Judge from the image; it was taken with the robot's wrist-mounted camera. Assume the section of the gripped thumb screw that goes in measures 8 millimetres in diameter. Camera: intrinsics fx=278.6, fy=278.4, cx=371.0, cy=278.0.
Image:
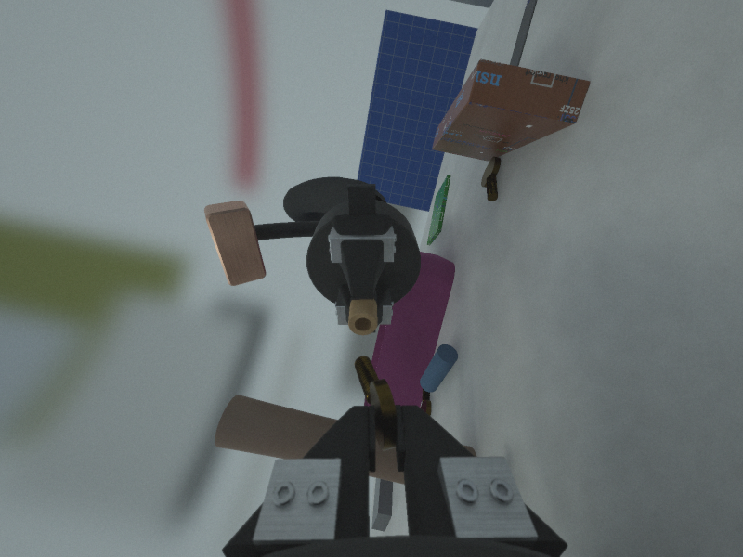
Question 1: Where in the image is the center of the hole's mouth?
(362, 324)

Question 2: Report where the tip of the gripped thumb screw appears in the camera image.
(362, 362)

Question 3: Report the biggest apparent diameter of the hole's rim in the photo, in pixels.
17 px

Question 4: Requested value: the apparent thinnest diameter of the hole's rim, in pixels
13 px

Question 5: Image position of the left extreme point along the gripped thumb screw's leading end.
(354, 363)

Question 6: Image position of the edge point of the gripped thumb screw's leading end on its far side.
(362, 369)

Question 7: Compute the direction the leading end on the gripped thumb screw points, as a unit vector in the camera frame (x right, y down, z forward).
[-0.27, -0.32, 0.91]

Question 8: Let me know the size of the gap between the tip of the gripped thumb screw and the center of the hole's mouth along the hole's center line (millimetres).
22.9 mm

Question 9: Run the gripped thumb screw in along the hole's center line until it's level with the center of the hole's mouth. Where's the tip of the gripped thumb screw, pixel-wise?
(363, 330)

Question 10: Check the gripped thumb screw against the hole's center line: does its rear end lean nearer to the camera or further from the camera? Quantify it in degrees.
nearer, 11°

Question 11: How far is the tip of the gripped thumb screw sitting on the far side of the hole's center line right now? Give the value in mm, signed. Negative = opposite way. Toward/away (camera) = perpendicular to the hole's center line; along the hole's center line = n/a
4.2

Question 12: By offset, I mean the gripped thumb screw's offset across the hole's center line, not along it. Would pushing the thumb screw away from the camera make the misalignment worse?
Yes
